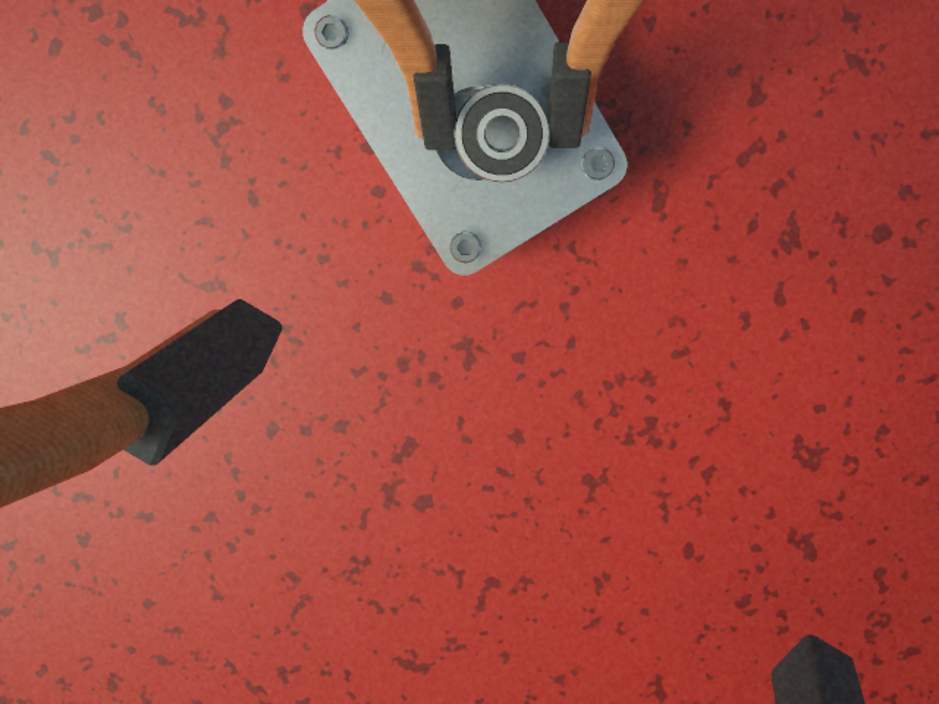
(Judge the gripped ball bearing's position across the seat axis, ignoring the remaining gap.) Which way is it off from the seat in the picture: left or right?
Right

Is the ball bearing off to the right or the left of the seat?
It's off to the right.

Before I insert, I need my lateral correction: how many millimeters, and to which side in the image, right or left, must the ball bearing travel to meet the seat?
5 mm, left

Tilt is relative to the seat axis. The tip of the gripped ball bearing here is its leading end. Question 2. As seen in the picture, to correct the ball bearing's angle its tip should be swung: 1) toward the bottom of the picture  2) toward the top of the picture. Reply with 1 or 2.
1

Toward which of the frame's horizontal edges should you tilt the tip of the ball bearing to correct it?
Toward the bottom edge
